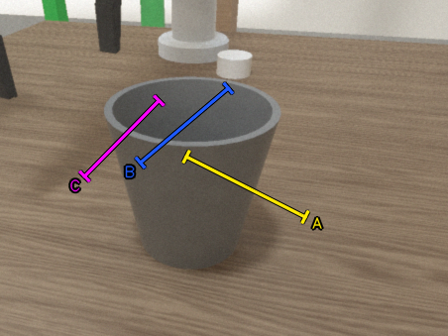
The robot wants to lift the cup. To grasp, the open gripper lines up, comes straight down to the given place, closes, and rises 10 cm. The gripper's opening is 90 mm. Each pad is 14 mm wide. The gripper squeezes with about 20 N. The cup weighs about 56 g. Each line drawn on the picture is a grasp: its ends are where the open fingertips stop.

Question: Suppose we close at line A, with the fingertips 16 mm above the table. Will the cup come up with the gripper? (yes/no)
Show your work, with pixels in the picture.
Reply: Open fingertips: (186, 156) and (305, 217)
Way in: clear.
The fingers overlap it by 59 mm from their tips.
They meet a corner or a slope.
That's too steep for friction to hold.
Answer: no
